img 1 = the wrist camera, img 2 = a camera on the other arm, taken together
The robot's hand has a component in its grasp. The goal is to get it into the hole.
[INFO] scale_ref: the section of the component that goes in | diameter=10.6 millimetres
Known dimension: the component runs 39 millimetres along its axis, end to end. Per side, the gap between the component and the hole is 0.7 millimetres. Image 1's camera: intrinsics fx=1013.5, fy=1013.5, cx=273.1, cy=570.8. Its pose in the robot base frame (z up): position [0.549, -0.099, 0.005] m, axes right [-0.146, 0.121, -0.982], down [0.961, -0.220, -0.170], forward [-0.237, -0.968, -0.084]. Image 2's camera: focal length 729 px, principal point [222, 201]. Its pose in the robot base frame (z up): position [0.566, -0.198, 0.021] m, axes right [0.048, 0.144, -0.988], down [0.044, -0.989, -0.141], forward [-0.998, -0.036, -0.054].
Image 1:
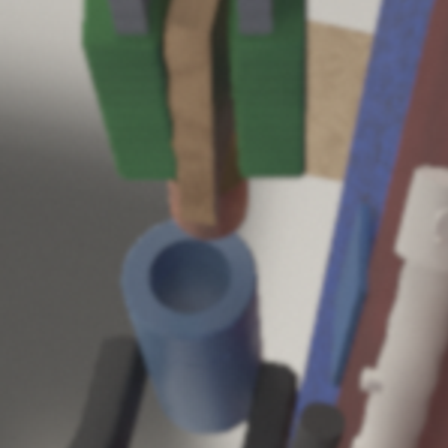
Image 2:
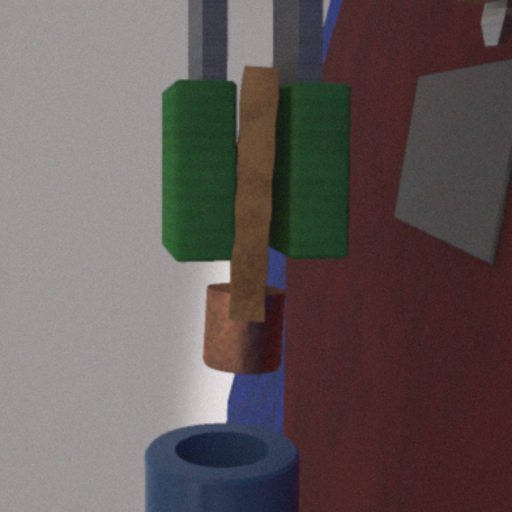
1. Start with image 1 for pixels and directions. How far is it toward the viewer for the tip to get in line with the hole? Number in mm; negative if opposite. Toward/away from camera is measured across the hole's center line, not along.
4.2
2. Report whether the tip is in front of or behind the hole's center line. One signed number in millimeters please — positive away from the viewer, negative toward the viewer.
4.2
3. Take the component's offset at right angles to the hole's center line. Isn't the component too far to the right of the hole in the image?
Yes
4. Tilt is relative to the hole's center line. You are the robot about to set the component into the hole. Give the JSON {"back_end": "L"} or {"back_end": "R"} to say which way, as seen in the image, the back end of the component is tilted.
{"back_end": "R"}
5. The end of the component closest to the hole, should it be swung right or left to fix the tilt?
It should be swung right.
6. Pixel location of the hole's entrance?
[189, 276]
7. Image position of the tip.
[210, 207]
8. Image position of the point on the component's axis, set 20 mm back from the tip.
[206, 106]
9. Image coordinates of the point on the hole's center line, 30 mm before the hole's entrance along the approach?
[163, 139]
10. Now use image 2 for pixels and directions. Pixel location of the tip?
[241, 364]
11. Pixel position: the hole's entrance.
[222, 448]
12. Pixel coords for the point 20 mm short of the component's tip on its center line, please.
[250, 216]
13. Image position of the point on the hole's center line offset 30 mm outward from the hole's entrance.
[222, 214]
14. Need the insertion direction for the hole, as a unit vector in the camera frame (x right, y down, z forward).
[0.00, 1.00, 0.04]
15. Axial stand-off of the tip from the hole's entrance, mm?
9.4 mm
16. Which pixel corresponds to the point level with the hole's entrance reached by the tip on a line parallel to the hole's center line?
[241, 433]
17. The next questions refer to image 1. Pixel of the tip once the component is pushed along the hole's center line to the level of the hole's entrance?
[215, 246]
